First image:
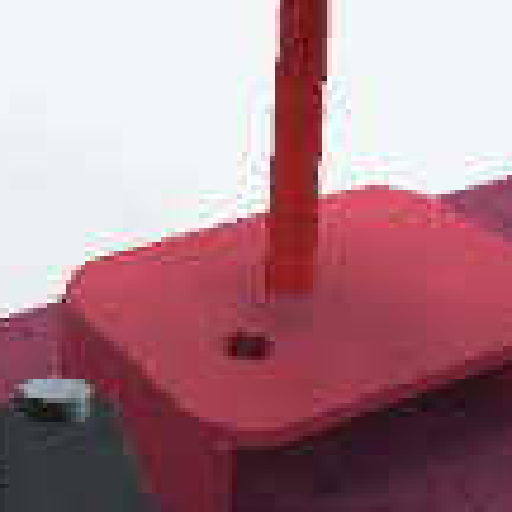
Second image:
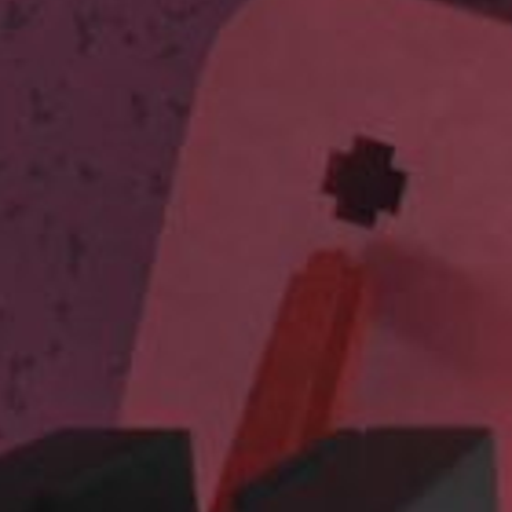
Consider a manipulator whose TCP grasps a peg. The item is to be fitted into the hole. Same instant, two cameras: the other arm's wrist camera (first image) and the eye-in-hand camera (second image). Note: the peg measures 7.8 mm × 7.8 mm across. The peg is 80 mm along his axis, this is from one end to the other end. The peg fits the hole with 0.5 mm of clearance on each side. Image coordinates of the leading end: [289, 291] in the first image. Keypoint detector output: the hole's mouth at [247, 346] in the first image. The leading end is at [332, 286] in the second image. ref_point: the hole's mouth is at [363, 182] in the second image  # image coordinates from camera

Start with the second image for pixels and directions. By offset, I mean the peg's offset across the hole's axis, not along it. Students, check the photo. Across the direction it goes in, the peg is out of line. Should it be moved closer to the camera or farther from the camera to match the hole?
Closer

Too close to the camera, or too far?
Too far.

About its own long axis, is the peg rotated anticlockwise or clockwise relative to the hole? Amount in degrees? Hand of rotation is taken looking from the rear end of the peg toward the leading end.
18° anticlockwise

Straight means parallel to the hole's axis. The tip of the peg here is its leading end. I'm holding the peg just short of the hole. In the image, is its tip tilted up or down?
Up

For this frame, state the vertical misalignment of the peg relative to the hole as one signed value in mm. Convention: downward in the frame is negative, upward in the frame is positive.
-10 mm

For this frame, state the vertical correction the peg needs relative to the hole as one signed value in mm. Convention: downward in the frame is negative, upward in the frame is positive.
+10 mm

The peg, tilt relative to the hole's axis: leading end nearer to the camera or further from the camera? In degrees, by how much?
11° further

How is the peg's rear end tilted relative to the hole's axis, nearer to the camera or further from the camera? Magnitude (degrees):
11° nearer

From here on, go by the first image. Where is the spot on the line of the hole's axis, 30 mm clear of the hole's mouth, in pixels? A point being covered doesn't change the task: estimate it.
[262, 191]

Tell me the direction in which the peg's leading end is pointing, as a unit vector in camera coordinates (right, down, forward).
[-0.02, 0.97, 0.23]

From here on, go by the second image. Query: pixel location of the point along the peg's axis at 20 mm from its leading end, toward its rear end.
[308, 367]

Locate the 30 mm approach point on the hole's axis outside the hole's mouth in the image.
[247, 201]

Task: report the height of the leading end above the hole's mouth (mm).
7

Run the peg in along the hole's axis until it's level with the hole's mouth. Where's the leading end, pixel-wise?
[357, 279]

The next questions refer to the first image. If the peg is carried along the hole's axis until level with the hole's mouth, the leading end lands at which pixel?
[285, 326]

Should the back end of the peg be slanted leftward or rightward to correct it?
It should be slanted rightward.
